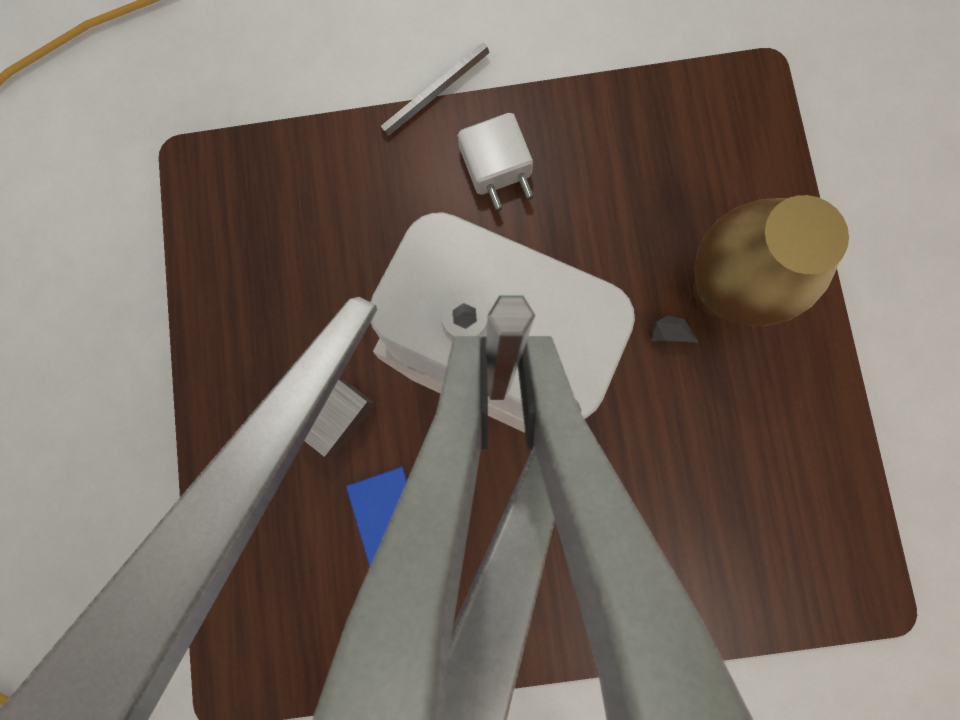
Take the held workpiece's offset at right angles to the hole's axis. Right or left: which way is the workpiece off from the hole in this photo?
It's off to the right.
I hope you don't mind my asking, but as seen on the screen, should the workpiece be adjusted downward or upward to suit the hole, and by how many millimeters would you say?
Upward, 24.1 mm
